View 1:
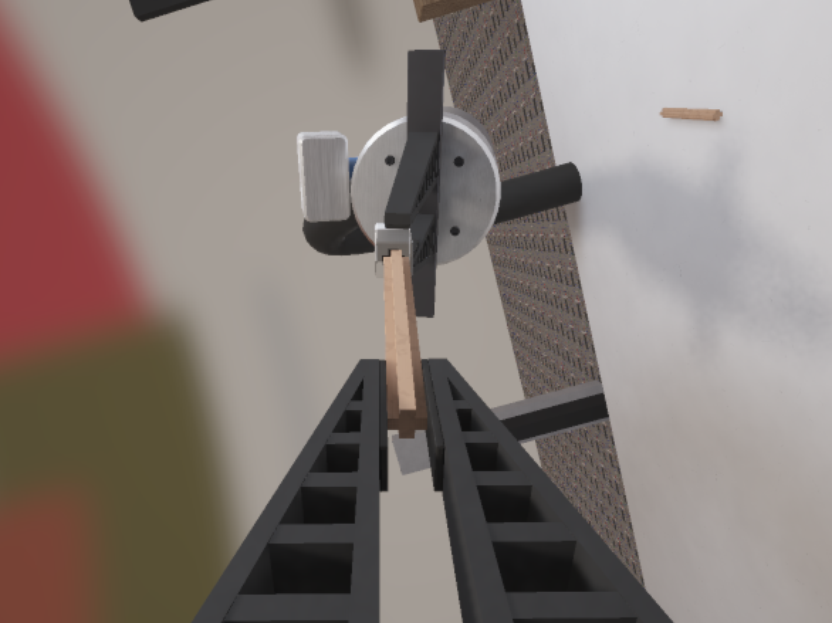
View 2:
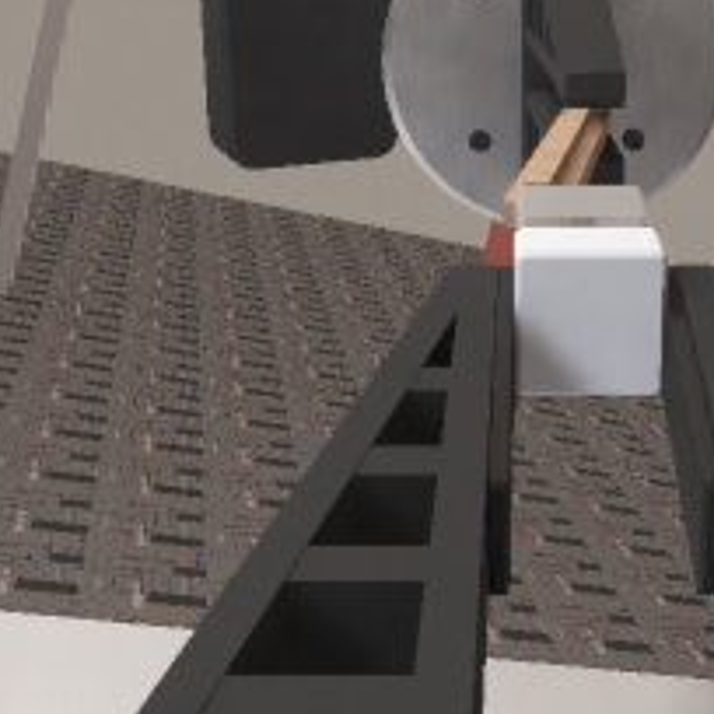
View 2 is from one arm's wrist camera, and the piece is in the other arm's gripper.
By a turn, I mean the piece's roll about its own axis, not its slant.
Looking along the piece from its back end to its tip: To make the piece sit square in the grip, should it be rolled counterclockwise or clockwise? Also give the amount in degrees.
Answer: 0 degrees
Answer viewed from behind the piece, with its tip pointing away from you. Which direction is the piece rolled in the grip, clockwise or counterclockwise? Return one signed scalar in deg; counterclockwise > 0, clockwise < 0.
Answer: 0
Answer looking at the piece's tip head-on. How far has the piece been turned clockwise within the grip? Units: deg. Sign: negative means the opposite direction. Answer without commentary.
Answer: 0
